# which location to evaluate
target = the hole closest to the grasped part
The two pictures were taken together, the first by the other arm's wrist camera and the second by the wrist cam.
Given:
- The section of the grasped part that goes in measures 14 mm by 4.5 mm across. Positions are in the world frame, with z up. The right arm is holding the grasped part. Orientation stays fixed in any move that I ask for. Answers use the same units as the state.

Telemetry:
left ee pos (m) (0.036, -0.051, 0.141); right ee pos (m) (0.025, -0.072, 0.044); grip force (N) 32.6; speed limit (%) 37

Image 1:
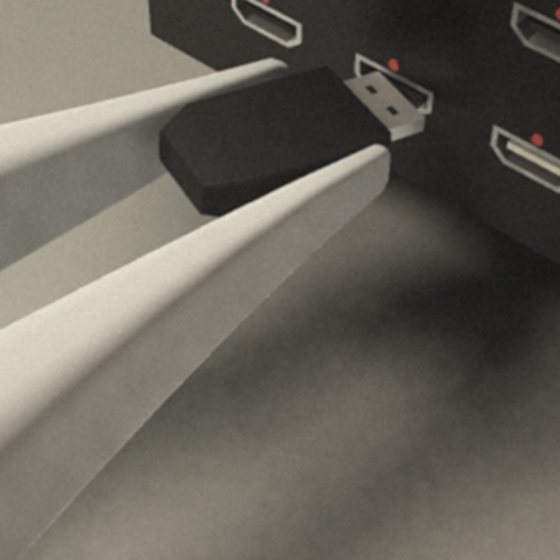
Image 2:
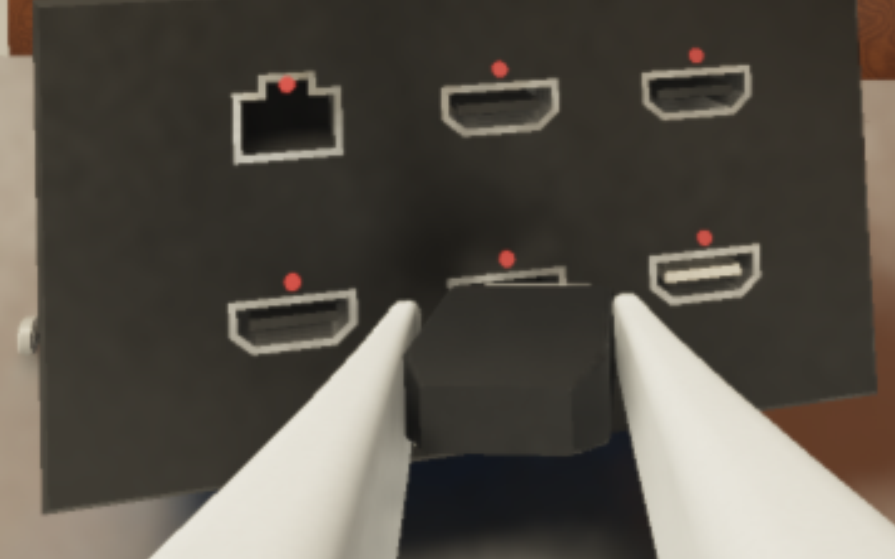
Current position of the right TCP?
(0.025, -0.072, 0.044)
